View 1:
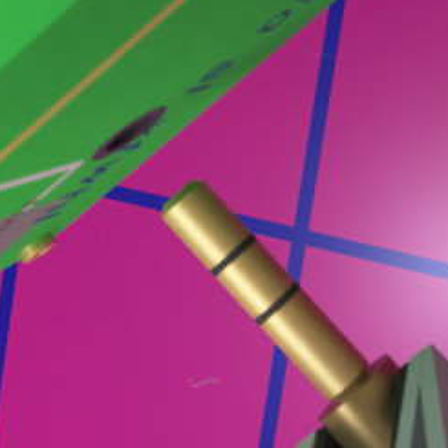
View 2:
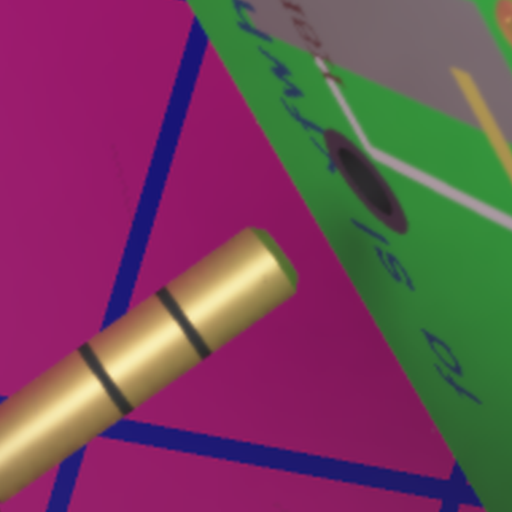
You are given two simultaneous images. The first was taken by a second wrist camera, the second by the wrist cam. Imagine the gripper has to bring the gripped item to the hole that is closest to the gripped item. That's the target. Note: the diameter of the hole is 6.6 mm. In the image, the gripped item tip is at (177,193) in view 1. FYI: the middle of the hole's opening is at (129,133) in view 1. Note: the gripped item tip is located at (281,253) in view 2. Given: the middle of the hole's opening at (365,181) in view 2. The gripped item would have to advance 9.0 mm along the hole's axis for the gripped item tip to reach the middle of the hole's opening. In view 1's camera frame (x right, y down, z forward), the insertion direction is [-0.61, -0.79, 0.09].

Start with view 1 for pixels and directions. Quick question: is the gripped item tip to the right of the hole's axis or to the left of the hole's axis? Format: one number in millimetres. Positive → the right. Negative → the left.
0.3
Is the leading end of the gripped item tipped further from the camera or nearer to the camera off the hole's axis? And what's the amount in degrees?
5.4° nearer
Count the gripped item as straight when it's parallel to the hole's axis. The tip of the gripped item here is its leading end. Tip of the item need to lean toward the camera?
No
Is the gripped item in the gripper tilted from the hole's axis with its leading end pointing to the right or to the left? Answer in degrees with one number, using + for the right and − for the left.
-5.6
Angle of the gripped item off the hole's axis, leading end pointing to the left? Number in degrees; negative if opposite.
5.6
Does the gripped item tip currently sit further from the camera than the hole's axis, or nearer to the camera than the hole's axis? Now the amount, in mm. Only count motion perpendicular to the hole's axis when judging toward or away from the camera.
0.4 mm nearer
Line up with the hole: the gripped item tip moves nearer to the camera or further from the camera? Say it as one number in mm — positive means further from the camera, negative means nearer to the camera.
0.4
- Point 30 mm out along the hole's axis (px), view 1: (284,343)
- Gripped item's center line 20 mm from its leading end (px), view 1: (295,322)
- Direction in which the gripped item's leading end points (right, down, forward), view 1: [-0.67, -0.74, -0.02]
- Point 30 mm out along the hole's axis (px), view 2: (63,407)
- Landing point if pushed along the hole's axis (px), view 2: (369,186)
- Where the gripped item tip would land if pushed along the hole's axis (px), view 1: (131,131)
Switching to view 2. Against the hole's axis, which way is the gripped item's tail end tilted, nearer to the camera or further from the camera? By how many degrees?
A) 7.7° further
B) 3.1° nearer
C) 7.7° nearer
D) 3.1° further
A
